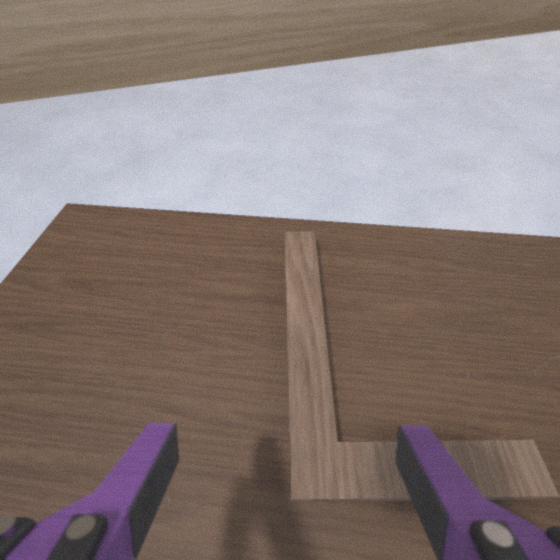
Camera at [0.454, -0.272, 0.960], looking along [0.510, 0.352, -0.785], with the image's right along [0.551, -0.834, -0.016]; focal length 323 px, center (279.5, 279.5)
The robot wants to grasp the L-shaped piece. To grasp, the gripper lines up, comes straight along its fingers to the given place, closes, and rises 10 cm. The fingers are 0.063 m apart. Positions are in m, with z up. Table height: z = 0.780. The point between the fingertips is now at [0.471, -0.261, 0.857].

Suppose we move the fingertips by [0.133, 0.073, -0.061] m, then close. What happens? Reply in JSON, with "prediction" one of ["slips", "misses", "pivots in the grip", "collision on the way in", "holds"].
{"prediction": "holds"}

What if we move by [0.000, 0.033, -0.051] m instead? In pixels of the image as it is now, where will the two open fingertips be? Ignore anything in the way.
[154, 423] and [294, 424]

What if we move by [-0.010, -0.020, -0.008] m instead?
[215, 525] and [447, 529]

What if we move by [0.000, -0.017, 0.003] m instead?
[220, 476] and [460, 480]
